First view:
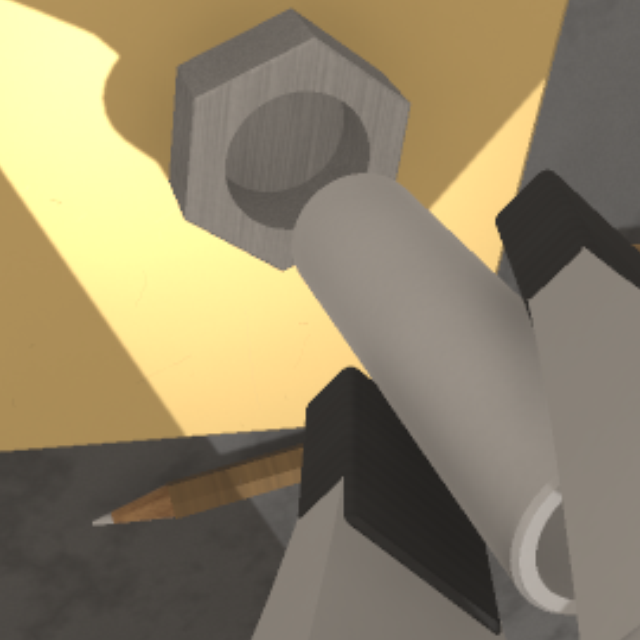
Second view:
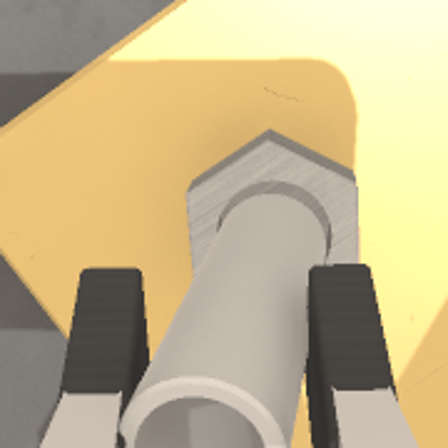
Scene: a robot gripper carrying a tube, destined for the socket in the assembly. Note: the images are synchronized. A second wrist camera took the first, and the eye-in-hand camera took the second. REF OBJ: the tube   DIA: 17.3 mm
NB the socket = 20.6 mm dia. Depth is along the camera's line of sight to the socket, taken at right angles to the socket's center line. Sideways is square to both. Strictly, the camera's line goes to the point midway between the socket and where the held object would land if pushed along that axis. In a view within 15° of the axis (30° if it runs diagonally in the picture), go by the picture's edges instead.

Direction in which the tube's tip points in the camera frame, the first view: [-0.32, -0.47, 0.83]
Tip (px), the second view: [271, 246]

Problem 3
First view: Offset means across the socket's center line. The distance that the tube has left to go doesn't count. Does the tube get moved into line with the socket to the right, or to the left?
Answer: left

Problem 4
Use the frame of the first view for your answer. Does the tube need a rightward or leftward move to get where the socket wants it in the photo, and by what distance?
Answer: Leftward, 1.1 mm
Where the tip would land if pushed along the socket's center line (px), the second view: [274, 218]
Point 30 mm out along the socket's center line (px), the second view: [269, 292]

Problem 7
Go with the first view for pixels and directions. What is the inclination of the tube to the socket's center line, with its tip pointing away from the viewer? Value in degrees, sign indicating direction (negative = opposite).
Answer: +5
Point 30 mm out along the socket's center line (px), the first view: [370, 274]
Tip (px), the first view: [357, 238]
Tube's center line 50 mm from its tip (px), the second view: [219, 399]
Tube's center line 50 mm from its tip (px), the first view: [542, 454]
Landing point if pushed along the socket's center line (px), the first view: [317, 176]

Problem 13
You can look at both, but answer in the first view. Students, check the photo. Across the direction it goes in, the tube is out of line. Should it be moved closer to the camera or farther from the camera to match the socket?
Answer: Closer
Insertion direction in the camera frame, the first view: [-0.30, -0.56, 0.77]

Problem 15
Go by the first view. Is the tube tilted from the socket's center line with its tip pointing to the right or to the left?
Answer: Left

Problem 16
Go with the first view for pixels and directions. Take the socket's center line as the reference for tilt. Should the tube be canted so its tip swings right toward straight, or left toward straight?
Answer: Right
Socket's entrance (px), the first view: [298, 162]
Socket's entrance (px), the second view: [273, 237]
